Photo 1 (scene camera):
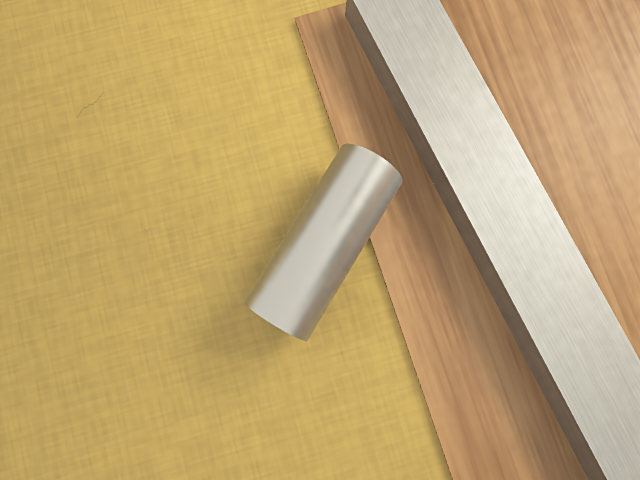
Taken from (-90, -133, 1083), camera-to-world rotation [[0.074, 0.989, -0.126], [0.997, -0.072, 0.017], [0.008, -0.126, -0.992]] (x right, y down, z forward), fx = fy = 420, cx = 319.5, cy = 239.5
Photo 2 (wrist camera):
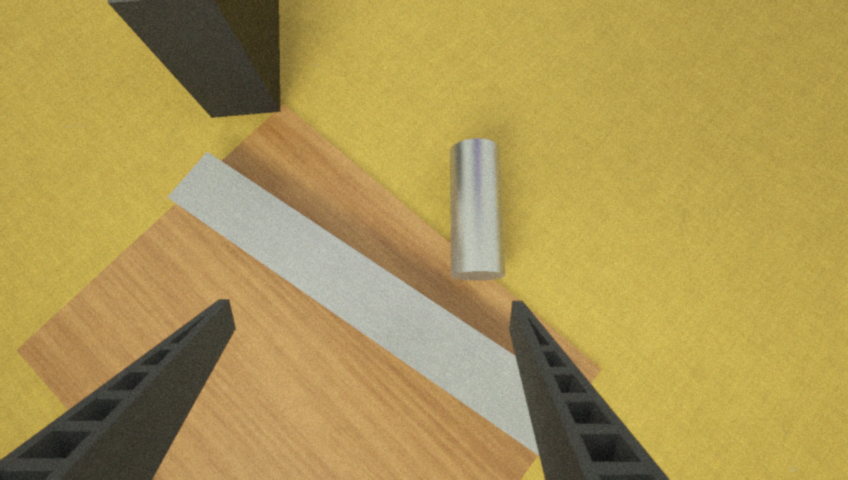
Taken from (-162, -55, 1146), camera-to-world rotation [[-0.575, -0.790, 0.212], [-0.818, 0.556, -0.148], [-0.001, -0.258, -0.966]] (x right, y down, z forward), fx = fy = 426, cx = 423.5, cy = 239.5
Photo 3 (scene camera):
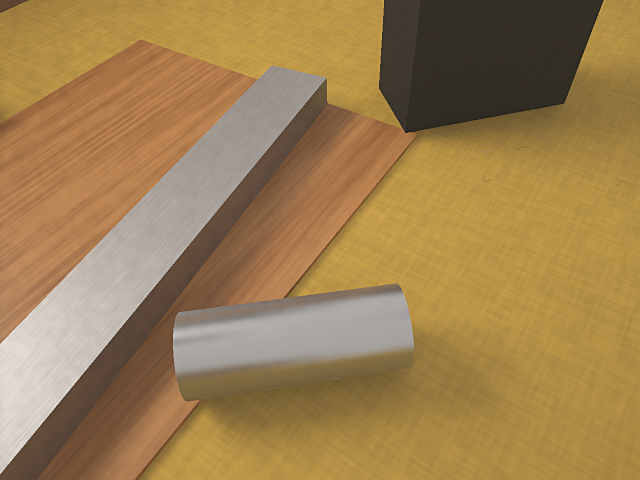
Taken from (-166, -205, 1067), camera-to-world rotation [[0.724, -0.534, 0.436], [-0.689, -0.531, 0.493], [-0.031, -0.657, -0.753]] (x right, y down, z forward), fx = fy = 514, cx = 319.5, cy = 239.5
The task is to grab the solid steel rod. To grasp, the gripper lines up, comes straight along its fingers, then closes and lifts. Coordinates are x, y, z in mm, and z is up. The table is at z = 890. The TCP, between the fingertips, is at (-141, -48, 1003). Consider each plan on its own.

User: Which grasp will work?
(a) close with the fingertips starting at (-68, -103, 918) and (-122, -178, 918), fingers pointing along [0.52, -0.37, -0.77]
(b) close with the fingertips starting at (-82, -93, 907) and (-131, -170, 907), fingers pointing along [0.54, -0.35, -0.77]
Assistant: (b)
